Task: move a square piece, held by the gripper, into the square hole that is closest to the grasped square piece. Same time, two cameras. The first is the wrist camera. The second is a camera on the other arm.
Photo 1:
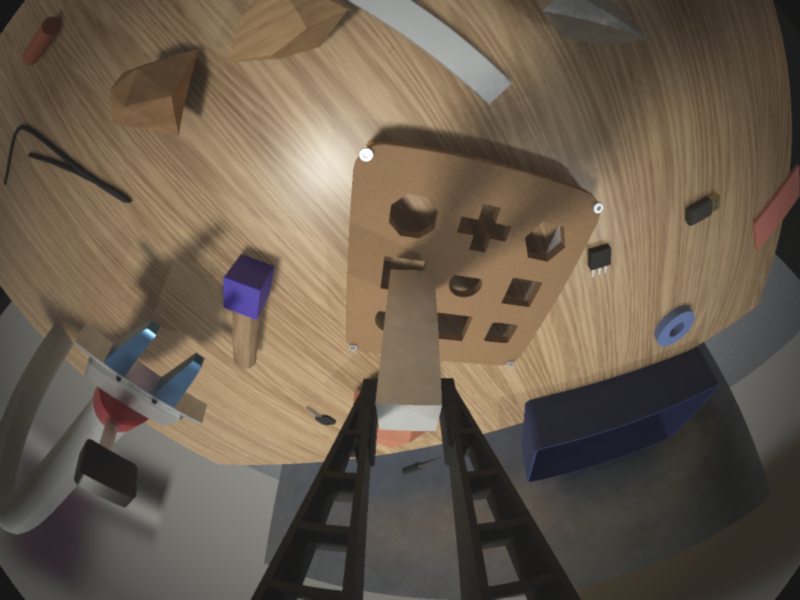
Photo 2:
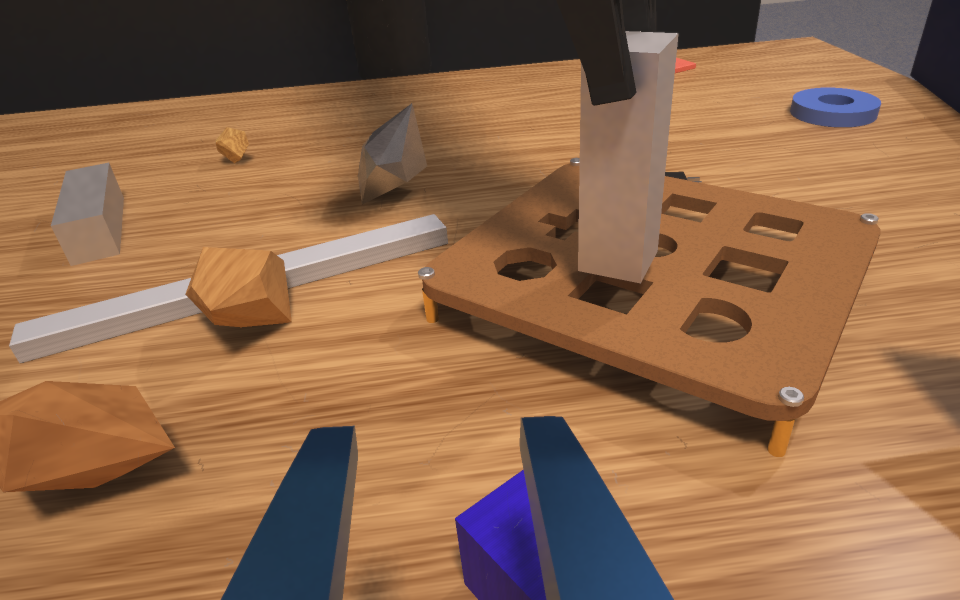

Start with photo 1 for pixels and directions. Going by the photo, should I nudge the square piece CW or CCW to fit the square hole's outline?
Nudge it 8.3° CW.
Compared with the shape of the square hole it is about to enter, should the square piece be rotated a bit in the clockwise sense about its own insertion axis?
Yes
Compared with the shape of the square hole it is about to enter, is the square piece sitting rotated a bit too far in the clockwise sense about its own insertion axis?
No
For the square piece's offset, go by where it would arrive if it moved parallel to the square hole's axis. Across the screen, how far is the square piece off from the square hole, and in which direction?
5.2 mm to the right
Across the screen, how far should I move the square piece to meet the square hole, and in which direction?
5.2 mm to the left
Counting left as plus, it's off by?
-5.2 mm
